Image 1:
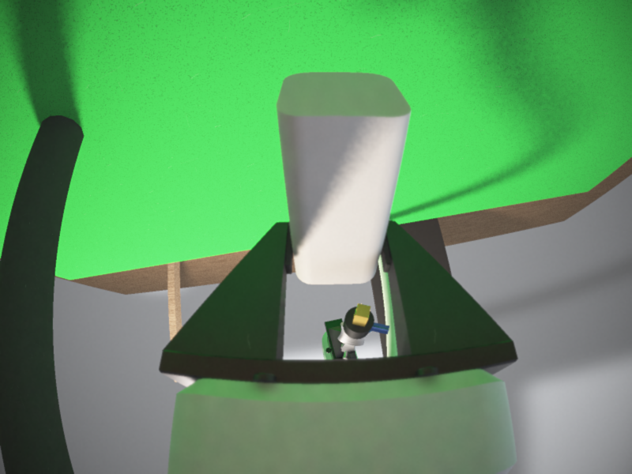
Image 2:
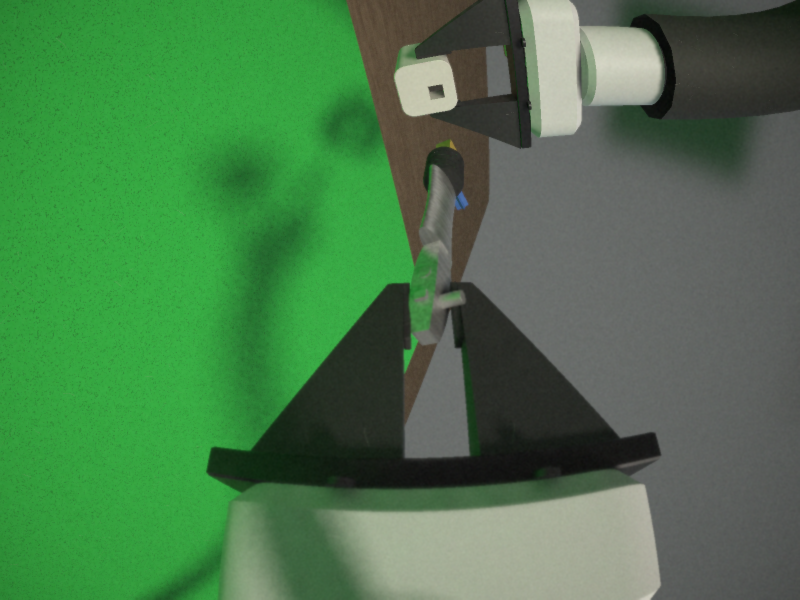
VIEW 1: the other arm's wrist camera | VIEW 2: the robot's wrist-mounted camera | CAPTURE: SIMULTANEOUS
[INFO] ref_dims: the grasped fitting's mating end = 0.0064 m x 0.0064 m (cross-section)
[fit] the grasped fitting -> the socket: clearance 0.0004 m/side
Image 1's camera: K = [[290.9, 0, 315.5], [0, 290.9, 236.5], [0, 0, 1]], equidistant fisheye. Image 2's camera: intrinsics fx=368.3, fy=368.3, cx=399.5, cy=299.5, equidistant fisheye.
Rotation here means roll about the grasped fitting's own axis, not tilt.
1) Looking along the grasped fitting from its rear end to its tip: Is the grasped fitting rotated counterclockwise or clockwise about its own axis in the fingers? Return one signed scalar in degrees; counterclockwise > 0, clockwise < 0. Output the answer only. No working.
28.0
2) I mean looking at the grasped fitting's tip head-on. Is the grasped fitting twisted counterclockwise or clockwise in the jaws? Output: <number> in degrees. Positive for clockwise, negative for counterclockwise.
28.0
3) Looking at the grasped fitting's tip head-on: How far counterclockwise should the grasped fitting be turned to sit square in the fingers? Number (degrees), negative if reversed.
28.0
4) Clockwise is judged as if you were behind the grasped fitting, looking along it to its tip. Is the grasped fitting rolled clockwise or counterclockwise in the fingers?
counterclockwise
